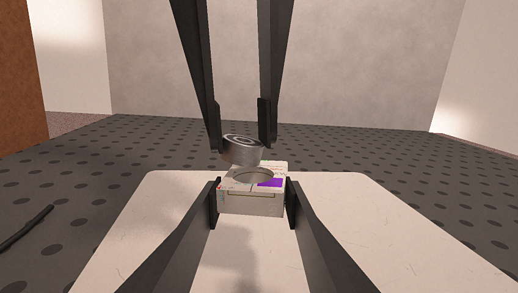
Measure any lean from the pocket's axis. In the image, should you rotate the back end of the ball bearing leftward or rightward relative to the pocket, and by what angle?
Leftward, 14.7°
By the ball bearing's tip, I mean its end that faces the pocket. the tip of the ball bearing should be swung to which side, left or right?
right
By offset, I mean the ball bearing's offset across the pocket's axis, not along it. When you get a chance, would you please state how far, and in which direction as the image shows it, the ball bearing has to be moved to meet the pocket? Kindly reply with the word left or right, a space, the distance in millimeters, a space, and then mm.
right 8.0 mm
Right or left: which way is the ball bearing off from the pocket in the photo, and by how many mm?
Left, 8.0 mm
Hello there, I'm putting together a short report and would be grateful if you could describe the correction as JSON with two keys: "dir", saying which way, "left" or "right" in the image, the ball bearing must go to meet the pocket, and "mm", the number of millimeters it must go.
{"dir": "right", "mm": 8.0}
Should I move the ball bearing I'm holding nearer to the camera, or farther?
I should move it nearer.
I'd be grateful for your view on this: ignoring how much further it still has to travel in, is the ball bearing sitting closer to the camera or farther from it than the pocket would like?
farther
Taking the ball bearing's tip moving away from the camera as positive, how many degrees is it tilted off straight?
-2.6°
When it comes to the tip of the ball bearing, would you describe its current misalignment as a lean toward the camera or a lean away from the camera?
Toward
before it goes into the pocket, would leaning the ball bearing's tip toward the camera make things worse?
yes
